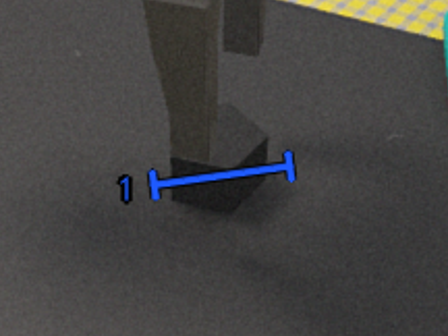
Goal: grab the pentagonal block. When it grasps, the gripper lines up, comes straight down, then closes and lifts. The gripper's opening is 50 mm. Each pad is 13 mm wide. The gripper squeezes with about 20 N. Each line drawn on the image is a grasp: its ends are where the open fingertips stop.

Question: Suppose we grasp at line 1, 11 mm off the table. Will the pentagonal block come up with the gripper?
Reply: Yes
